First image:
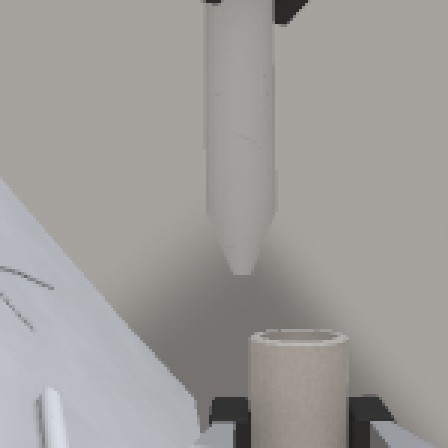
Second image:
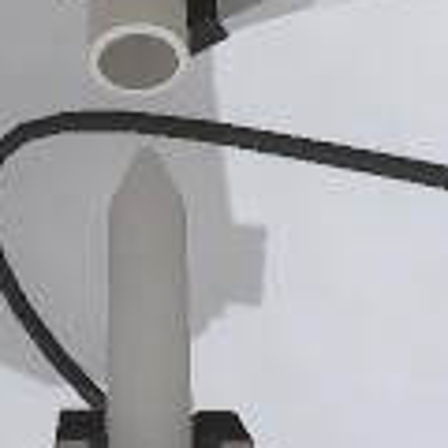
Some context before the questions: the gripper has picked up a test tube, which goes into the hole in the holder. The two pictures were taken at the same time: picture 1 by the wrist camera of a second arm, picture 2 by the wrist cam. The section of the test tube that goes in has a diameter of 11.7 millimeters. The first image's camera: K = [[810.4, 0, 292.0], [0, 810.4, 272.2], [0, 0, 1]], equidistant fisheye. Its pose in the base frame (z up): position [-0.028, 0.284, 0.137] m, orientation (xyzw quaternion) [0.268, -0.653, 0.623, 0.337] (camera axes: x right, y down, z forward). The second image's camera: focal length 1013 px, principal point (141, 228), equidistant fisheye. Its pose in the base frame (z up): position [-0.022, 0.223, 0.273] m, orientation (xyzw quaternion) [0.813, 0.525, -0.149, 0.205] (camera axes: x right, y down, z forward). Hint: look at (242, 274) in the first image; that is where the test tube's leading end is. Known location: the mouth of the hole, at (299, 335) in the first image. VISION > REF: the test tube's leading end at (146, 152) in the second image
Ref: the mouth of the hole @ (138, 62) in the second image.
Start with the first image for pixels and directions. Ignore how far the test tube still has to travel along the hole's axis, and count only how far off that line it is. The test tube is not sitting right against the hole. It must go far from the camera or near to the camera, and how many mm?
Near to the camera, by 5.3 mm.
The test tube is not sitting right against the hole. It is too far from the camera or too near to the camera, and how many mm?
Too far from the camera, by 5.3 mm.
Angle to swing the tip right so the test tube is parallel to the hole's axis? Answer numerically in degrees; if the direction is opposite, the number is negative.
-1
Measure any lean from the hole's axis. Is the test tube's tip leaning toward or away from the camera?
It's leaning toward the camera.
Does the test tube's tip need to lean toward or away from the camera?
It needs to lean away from the camera.
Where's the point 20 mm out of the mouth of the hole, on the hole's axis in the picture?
(300, 212)
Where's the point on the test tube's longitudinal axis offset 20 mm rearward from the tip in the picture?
(240, 155)
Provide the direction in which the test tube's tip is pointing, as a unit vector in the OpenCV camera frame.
[0.02, 1.00, 0.04]
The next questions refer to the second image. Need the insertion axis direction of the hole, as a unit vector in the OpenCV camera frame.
[-0.02, -0.82, 0.57]
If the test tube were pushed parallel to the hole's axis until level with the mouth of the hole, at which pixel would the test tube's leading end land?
(145, 108)
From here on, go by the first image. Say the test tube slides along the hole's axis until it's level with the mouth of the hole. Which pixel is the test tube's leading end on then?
(242, 330)
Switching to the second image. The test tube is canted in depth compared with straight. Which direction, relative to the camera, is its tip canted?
Toward the camera
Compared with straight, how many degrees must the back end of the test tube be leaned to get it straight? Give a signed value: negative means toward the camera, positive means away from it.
-2°
